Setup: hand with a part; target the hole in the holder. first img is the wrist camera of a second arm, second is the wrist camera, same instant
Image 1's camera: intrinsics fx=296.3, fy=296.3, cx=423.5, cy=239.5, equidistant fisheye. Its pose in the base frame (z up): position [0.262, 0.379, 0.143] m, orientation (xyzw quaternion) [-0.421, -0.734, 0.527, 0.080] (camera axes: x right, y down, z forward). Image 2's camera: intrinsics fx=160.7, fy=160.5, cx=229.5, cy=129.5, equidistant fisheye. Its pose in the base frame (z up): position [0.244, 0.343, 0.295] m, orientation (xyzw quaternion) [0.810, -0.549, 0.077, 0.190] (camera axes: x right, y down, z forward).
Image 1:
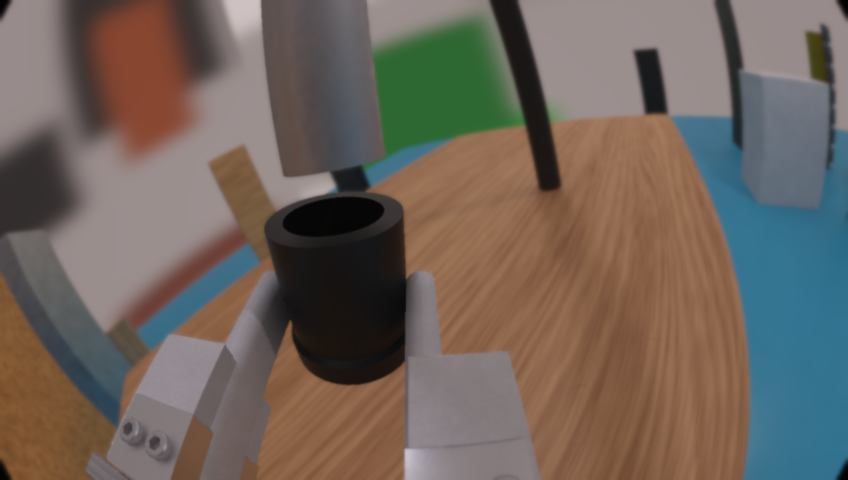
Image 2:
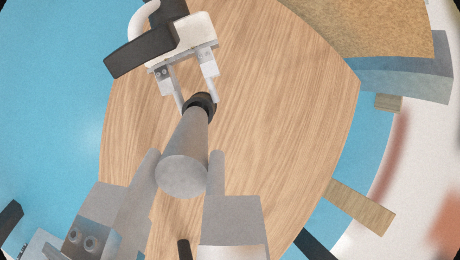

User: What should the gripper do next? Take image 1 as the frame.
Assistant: Tilt the part's back end 4 deg right and 4 deg to the near side, pivoting on its tip. Shift the part 1.6 mm left and 2.1 mm to the near side. Then push it straight in.
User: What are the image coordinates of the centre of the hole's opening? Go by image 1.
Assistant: (332, 213)
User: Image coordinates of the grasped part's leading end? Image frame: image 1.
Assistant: (333, 163)
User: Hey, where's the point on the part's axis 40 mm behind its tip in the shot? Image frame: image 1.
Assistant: (313, 5)
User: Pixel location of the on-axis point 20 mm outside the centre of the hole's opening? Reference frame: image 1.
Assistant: (324, 131)
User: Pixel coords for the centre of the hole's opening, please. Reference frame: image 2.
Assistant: (197, 113)
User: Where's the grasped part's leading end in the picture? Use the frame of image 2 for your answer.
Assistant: (195, 118)
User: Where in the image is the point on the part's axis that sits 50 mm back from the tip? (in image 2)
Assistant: (190, 138)
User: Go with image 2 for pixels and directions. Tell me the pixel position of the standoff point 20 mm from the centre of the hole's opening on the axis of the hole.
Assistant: (193, 117)
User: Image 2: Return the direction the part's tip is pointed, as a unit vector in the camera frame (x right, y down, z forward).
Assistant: [-0.13, -0.34, 0.93]
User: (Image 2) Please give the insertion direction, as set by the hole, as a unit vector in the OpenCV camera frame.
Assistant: [-0.03, -0.33, 0.94]
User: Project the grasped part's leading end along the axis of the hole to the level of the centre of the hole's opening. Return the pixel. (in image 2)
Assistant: (197, 115)
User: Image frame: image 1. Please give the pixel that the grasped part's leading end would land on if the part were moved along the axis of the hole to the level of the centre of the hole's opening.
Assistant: (338, 209)
